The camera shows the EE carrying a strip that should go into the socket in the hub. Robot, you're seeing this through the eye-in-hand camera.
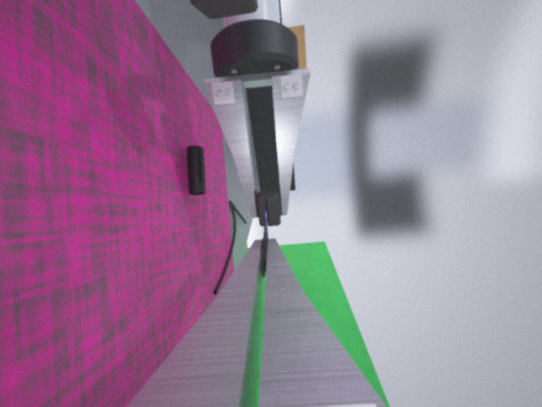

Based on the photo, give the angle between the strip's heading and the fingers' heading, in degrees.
0°

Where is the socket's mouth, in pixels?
x=266, y=210

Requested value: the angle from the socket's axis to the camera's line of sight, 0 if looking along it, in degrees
18°

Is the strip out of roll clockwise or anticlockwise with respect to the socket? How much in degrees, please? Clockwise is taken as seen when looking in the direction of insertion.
0°

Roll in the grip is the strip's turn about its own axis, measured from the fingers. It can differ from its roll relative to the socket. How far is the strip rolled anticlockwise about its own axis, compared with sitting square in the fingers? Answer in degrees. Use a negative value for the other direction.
0

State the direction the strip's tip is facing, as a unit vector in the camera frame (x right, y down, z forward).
[0.00, -0.27, 0.96]

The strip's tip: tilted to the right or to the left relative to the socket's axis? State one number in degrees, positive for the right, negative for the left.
0

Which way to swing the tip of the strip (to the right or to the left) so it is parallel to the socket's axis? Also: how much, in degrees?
0°

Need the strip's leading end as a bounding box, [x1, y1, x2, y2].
[265, 211, 268, 235]

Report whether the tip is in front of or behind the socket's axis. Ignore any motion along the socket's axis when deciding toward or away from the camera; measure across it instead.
Behind

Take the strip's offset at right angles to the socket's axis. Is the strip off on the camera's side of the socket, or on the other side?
the other side
